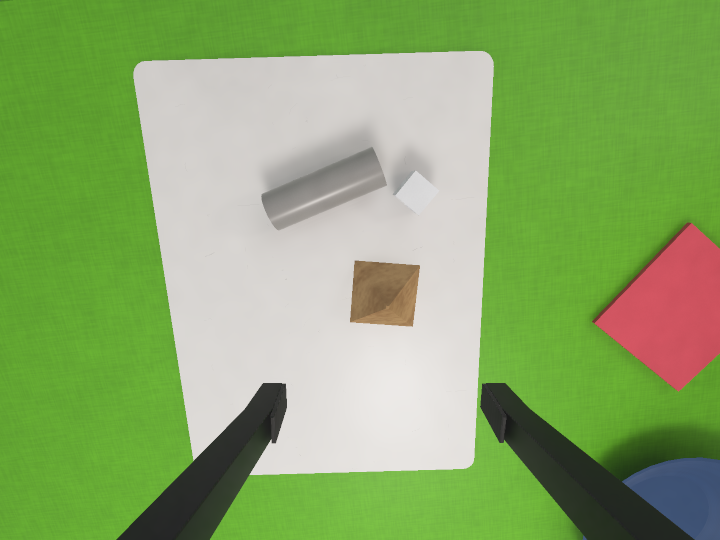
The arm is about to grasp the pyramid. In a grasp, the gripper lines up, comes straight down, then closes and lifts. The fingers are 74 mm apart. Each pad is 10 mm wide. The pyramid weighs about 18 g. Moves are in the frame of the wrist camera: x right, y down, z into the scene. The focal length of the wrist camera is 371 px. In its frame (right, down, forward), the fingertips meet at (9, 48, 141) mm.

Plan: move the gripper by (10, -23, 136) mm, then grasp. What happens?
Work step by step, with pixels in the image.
Open fingertips: (336, 303) and (435, 303)
Their height above the table: 20 mm
Way in: clear.
The fingers overlap it by 11 mm from their tips.
They meet a corner or a slope.
That's too steep for friction to hold.
Answer: It slips out of the fingers as they lift.

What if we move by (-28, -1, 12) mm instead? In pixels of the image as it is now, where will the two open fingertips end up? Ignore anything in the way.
(223, 383) and (402, 383)

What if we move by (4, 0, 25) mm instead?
(306, 376) and (470, 375)

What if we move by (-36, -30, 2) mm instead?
(194, 316) and (386, 316)

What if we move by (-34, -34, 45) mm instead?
(236, 297) and (383, 297)

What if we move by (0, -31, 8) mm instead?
(290, 312) and (474, 312)

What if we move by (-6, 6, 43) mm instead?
(292, 378) and (441, 377)
